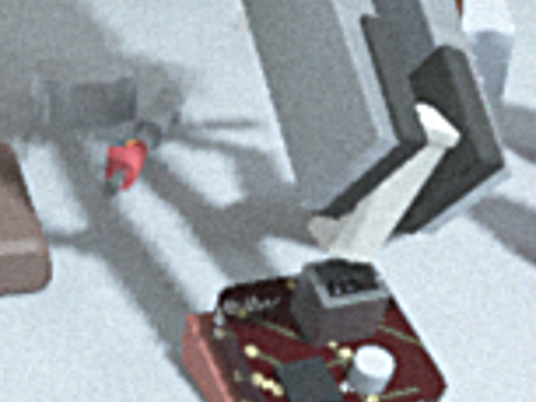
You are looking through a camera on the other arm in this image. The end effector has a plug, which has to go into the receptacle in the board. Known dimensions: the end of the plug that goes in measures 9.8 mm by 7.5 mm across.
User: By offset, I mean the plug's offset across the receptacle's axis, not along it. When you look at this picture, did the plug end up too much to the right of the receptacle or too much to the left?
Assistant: left
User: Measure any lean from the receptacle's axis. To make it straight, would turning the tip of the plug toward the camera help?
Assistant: No
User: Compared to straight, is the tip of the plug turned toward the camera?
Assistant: Yes
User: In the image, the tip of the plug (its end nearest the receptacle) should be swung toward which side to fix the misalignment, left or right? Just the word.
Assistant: right
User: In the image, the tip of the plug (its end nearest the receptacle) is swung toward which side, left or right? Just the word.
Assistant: left
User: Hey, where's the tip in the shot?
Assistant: (338, 246)
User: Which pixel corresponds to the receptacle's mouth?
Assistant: (347, 277)
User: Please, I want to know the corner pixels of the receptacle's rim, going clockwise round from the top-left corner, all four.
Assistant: (313, 266), (362, 258), (381, 288), (331, 298)
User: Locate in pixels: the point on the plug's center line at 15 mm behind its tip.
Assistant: (384, 173)
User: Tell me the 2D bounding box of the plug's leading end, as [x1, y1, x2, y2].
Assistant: [306, 229, 369, 264]
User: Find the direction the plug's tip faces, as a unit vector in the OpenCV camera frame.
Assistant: [-0.43, 0.71, 0.56]
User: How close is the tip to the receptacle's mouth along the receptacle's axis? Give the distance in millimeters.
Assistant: 7 mm
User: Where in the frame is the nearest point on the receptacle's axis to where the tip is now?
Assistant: (357, 249)
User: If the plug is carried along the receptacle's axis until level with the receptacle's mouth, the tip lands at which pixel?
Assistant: (328, 275)
